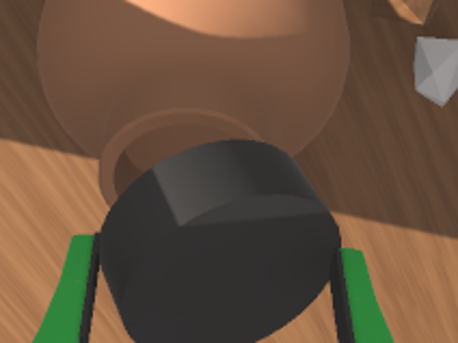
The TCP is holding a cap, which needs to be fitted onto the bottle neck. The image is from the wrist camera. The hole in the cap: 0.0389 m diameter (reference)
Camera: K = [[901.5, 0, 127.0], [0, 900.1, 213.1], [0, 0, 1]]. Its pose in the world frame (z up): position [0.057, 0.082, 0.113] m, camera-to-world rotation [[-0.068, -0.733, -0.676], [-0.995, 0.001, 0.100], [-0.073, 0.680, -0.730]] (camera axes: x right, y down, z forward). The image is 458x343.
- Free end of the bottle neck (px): x=186, y=182
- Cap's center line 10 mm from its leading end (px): x=223, y=263
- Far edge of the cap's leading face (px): x=198, y=296
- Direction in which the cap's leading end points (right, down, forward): [-0.30, -0.67, 0.68]
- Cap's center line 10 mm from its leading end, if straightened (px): x=202, y=264
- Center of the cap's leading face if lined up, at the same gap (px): x=184, y=248
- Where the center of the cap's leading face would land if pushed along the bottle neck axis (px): x=204, y=159

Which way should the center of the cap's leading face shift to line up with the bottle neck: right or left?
Left

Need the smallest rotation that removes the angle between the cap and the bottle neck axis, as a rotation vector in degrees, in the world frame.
[-22, 3, 0]

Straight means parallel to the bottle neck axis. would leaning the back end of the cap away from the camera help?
no

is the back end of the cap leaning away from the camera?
yes

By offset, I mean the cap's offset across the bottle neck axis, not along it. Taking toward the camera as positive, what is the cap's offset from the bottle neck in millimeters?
6.2 mm

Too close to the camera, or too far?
Too close.

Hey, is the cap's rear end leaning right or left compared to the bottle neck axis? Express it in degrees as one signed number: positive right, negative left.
22

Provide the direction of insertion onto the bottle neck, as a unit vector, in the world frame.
[0.00, 0.00, -1.00]
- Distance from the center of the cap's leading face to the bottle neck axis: 7.1 mm
